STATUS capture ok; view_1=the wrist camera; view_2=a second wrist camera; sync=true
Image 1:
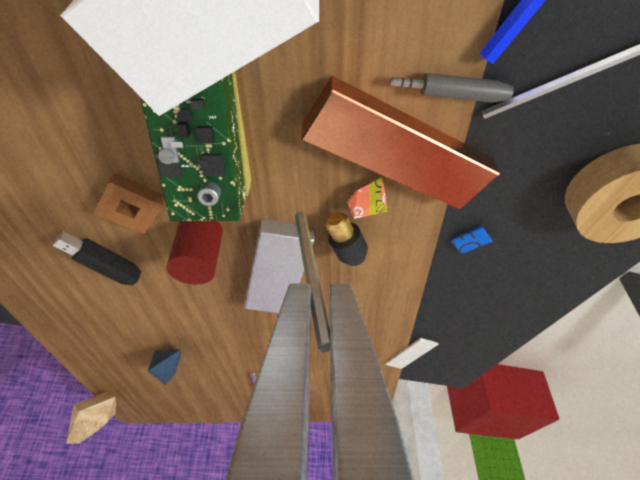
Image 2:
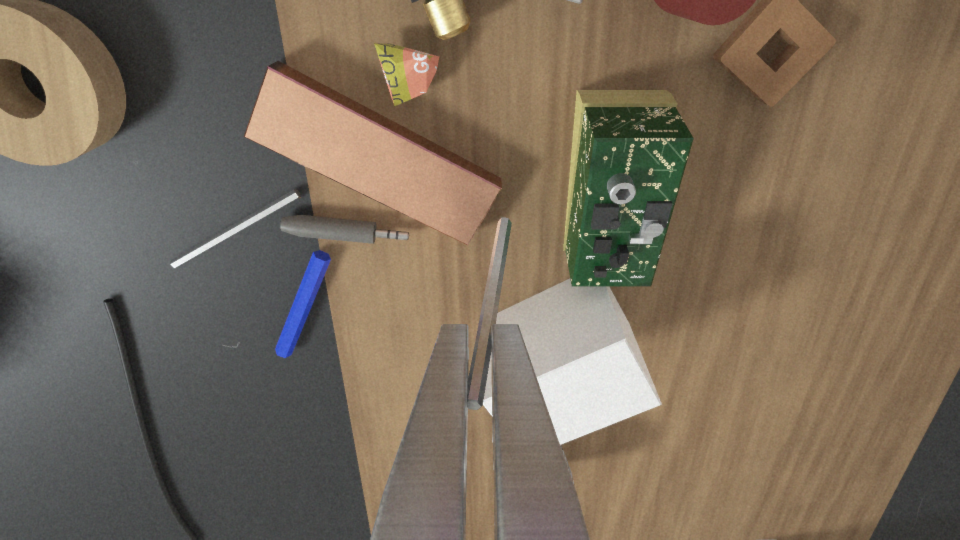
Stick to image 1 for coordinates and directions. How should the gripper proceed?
Tilt the held hex bit's rear end 8° left and 3° away from the camera, pivoting on its tip. Move the held hex bit 37.2 mm left and 11.1 mm away from the camera. Then slide it straight in.
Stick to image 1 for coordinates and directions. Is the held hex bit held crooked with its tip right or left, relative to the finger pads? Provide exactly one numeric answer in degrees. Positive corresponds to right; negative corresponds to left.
-8
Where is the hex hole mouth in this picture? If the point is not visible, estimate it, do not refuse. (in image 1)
(207, 197)
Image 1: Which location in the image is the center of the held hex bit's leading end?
(300, 215)
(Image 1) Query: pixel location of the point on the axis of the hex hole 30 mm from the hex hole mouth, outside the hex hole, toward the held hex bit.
(190, 241)
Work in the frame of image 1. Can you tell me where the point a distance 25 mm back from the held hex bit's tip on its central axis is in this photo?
(307, 254)
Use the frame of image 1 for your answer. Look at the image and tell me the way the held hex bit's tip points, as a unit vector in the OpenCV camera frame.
[-0.14, -0.58, 0.80]
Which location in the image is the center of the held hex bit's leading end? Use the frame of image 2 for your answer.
(504, 222)
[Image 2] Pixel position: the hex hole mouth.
(623, 194)
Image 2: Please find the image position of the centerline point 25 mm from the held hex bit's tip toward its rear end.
(495, 277)
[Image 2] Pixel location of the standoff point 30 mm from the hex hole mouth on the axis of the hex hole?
(643, 254)
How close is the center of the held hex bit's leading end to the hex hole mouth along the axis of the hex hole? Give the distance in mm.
13.9 mm
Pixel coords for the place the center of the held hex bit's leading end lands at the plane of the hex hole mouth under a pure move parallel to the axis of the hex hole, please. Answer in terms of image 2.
(503, 196)
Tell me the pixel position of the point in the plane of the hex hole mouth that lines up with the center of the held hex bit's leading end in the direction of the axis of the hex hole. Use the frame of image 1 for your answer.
(301, 196)
